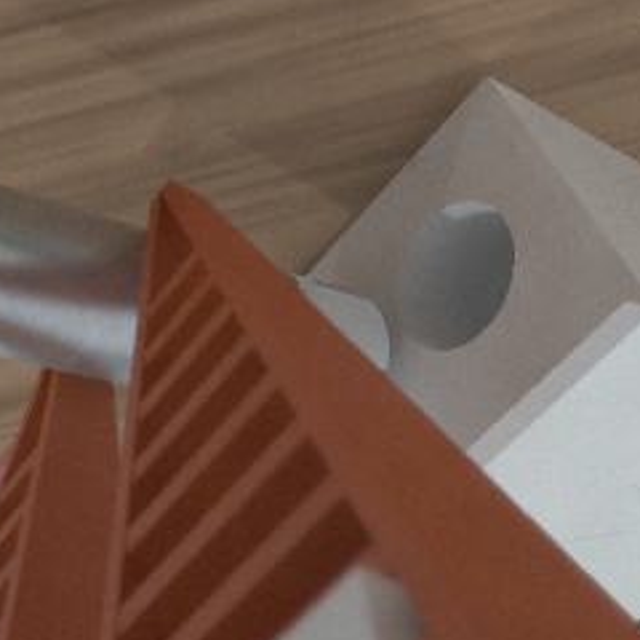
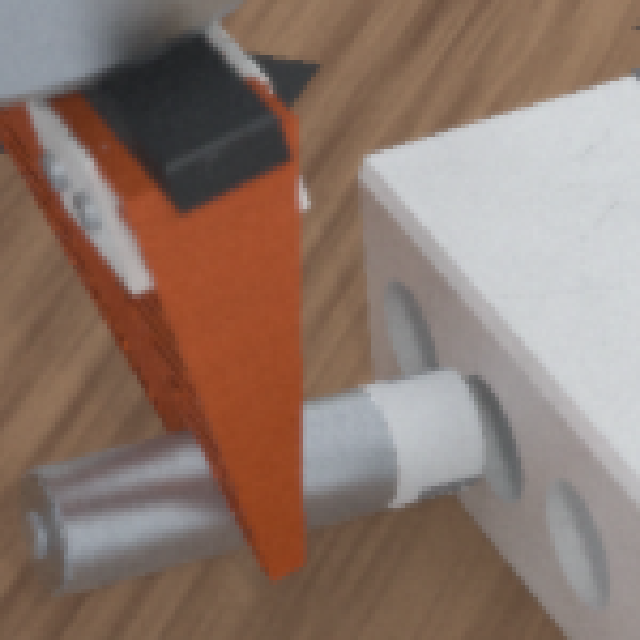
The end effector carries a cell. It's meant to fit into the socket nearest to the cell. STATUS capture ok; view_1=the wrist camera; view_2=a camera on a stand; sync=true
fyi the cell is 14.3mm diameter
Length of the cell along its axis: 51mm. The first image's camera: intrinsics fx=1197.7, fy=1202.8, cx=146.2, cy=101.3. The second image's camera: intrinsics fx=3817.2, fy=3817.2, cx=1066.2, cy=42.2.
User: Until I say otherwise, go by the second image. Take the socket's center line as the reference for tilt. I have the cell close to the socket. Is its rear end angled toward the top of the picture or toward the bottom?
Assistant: Top
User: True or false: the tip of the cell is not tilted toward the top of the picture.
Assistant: True
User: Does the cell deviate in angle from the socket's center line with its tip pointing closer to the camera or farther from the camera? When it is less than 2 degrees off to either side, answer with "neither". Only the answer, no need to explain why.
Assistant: farther
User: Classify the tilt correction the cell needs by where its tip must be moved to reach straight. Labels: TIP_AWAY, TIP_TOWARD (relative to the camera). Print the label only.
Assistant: TIP_TOWARD
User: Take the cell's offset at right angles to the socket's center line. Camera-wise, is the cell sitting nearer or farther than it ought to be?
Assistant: farther
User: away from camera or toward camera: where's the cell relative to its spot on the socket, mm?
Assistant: away from camera, 5.7 mm
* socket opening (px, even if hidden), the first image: (319, 412)
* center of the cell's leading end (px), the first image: (341, 360)
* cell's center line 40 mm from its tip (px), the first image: (13, 273)
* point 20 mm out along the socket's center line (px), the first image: (168, 357)
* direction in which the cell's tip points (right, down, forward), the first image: [0.80, 0.30, 0.52]
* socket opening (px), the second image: (492, 439)
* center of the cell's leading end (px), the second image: (458, 426)
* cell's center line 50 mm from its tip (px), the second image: (41, 534)
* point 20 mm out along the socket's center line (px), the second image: (329, 496)
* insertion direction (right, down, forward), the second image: [0.84, -0.26, 0.48]
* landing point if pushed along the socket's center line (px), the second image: (469, 422)
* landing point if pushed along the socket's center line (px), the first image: (350, 364)
